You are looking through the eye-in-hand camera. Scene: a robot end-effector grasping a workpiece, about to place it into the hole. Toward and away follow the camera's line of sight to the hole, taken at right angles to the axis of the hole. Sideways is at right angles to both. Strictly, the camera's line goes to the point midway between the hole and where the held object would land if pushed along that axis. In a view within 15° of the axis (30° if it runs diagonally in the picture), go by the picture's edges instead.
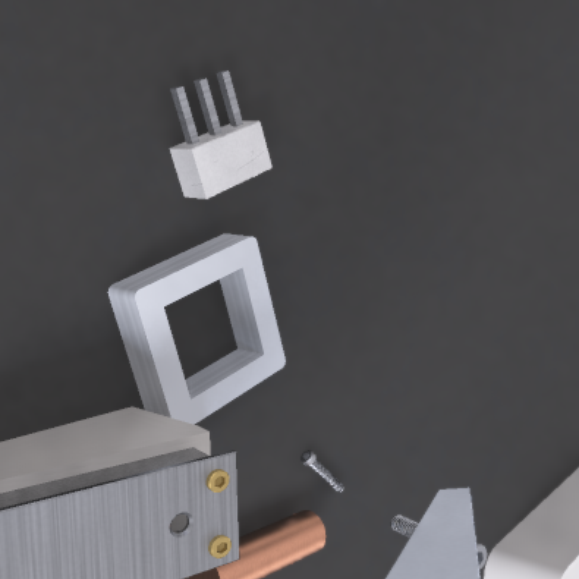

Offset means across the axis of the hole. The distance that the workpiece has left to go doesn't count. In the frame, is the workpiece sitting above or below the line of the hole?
Above
